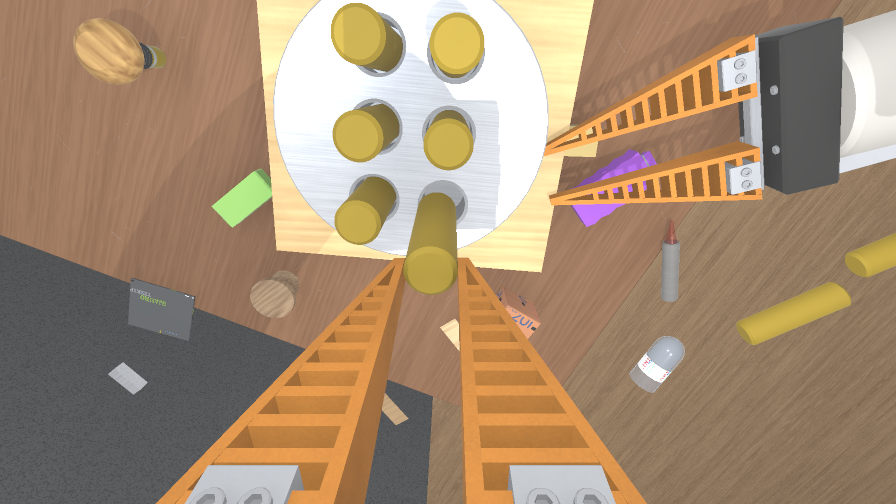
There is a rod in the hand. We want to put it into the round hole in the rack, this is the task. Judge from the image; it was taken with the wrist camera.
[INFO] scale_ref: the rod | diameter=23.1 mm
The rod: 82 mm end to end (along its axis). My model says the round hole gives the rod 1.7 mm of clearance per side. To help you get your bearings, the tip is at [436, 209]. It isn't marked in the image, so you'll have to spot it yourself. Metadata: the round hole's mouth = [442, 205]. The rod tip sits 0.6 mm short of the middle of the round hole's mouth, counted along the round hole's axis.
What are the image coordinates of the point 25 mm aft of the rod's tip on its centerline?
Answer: [435, 224]
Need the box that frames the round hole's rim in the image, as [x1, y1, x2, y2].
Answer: [420, 183, 464, 226]
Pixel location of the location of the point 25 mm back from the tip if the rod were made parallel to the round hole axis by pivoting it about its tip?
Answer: [435, 222]
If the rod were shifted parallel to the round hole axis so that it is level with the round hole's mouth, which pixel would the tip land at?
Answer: [436, 209]
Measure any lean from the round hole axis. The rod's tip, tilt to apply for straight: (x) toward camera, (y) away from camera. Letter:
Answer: y
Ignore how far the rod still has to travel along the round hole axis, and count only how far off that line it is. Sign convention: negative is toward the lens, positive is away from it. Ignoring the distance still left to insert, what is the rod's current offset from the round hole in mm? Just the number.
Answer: 3.0
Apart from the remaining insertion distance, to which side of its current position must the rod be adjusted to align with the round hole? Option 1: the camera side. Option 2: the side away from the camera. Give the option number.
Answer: 1
